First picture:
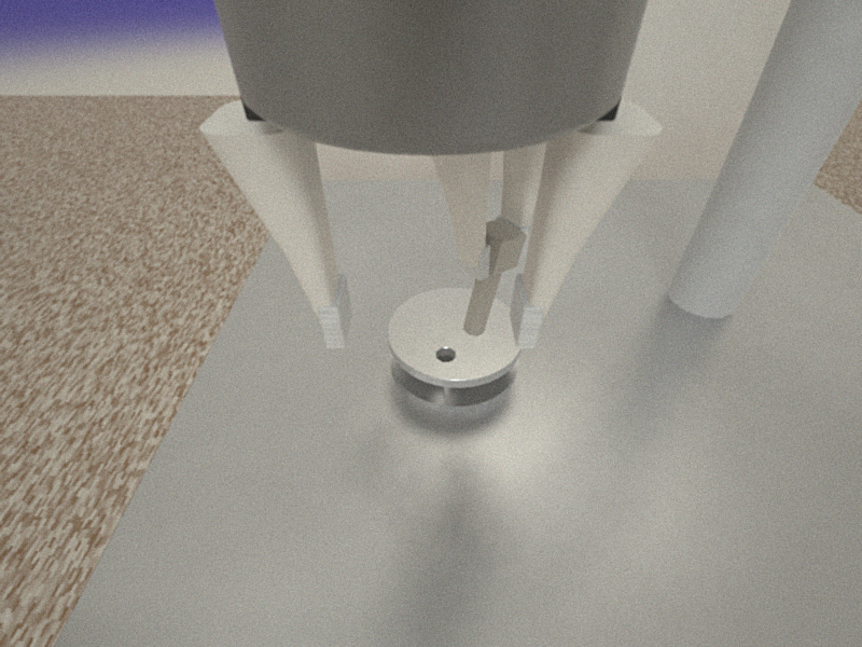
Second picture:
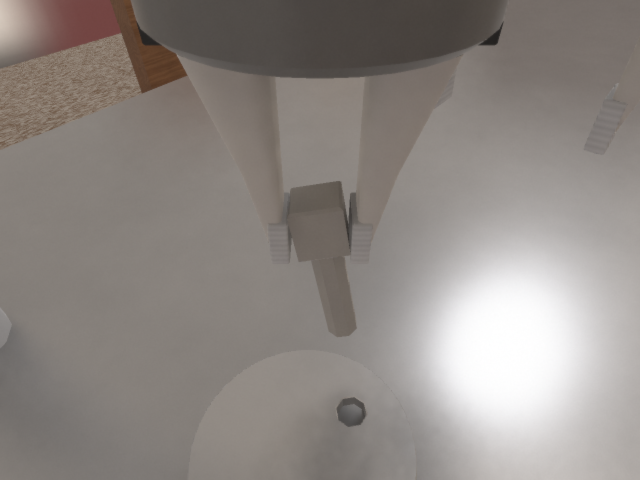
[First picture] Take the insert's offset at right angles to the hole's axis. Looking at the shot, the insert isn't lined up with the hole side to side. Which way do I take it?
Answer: Left
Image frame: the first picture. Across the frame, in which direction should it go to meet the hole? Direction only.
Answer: left
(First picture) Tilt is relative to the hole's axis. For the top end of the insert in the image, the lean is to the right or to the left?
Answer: right
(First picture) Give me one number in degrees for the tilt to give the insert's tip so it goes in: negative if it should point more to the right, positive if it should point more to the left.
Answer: -8°
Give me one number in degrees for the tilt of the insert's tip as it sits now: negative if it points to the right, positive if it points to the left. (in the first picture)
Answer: +8°
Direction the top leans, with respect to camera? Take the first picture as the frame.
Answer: Away from the camera.
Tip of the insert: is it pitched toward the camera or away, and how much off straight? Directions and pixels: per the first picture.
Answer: Toward, 2°
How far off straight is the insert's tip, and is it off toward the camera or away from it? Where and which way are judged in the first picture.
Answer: 2°, toward the camera
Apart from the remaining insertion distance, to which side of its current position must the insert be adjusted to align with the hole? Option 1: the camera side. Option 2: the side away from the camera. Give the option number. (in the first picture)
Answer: 2
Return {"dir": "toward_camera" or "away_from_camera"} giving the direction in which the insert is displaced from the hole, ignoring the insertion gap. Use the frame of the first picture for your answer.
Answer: {"dir": "toward_camera"}
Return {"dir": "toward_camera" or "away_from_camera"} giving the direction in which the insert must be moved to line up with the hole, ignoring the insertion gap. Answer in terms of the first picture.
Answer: {"dir": "away_from_camera"}
